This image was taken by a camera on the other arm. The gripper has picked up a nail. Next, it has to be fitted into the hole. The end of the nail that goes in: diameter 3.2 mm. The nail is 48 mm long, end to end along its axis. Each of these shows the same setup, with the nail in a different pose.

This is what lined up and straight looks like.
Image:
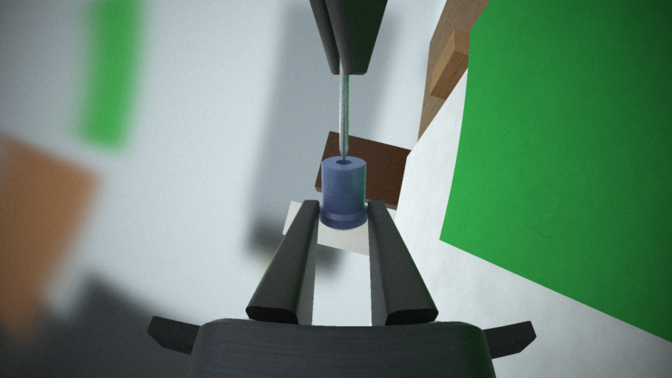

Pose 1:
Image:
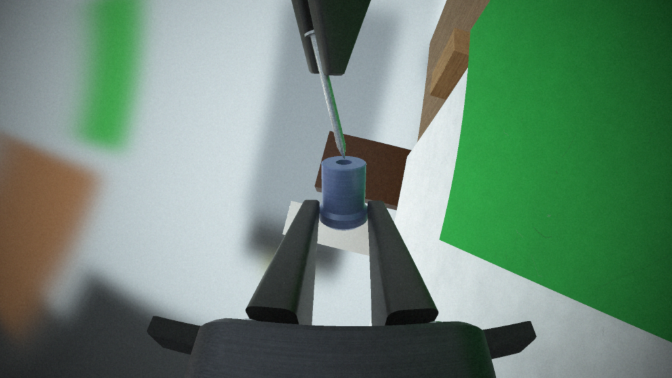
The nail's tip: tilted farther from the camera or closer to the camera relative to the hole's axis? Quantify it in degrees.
Closer, 9°
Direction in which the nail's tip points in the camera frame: [0.23, 0.94, 0.24]

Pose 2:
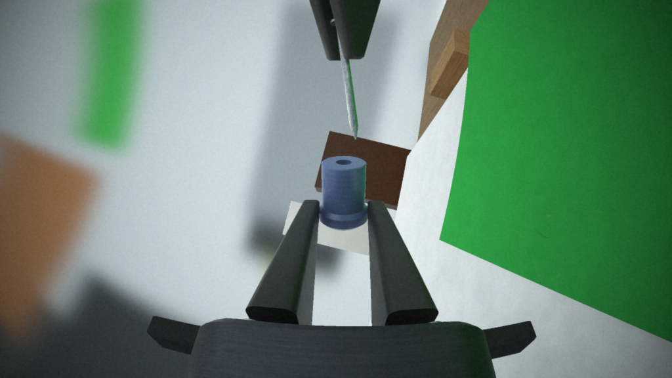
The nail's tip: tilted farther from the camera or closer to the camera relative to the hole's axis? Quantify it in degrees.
Closer, 15°
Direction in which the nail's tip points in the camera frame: [0.13, 0.98, 0.14]

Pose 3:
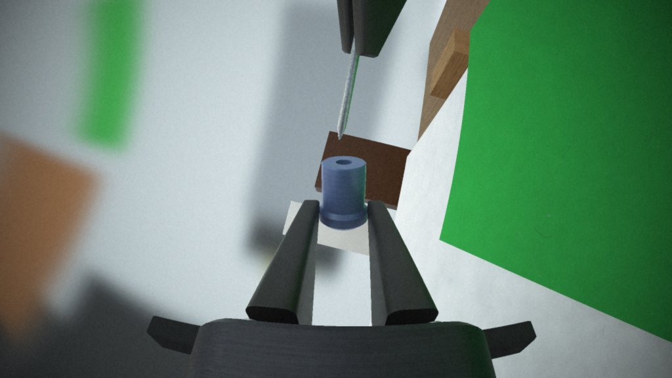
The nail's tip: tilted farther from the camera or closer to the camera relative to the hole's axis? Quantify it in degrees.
Farther, 4°
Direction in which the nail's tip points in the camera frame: [-0.17, 0.88, 0.45]
